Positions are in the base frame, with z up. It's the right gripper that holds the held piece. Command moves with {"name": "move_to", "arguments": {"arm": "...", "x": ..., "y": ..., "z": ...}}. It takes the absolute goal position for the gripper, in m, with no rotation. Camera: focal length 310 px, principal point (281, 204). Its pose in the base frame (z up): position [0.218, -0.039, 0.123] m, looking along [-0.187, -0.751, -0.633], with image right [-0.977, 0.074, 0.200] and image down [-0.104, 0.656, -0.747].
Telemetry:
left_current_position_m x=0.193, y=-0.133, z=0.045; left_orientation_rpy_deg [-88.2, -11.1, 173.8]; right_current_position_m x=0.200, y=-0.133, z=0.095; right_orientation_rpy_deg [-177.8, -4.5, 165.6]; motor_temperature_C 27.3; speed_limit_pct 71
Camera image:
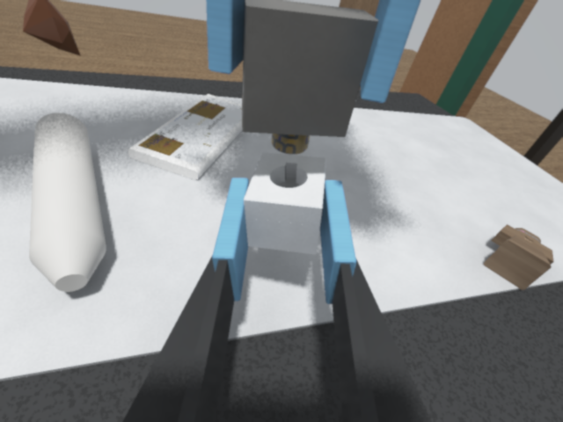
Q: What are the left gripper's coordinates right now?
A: x=0.193, y=-0.133, z=0.045

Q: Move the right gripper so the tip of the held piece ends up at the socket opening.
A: {"name": "move_to", "arguments": {"arm": "right", "x": 0.198, "y": -0.131, "z": 0.083}}
